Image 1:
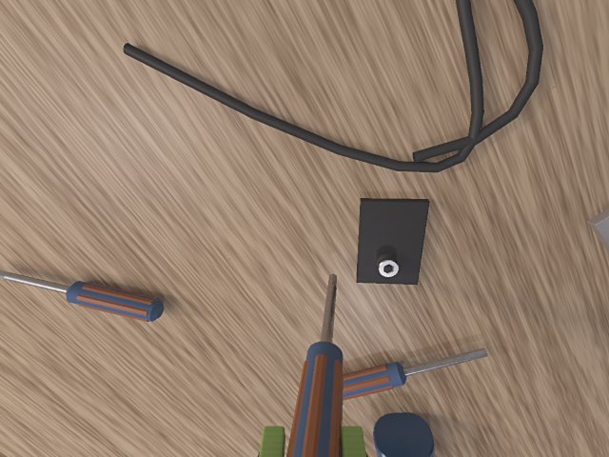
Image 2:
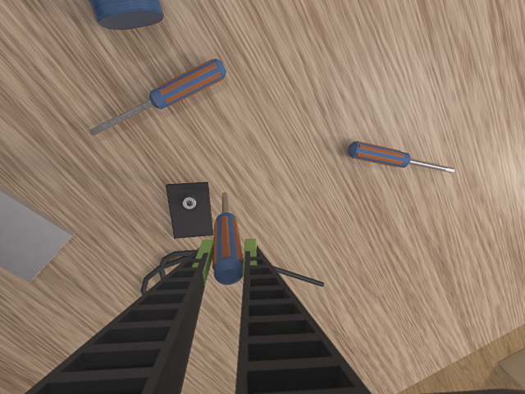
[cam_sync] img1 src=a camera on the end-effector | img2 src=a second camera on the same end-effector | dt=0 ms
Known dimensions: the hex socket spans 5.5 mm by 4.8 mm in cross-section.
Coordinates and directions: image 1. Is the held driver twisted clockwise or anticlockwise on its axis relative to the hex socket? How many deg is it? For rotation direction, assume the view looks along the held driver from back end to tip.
Can't tell exactly from this view: probably between 10.0° clockwise and 20.0° anticlockwise. A closer look or another angle would help.
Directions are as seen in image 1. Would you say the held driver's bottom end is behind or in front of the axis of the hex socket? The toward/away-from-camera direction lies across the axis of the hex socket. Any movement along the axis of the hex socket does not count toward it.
Behind
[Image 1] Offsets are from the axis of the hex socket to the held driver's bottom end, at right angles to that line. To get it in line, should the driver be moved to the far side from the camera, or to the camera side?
To the camera side, 1.8 mm.
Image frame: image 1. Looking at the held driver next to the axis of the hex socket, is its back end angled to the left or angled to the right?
Left
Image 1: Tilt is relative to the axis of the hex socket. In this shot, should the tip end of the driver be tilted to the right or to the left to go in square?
It should be tilted to the left.
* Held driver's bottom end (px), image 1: (333, 277)
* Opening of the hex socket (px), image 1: (388, 268)
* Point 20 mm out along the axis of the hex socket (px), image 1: (395, 291)
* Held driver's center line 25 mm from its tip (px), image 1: (330, 306)
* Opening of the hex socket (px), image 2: (189, 203)
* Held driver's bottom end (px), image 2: (224, 194)
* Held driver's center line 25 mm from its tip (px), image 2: (225, 205)
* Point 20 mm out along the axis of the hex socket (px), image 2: (185, 213)
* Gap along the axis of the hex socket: 0.2 mm
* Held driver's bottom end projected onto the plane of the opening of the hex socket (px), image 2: (224, 194)
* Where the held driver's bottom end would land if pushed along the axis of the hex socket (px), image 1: (333, 276)
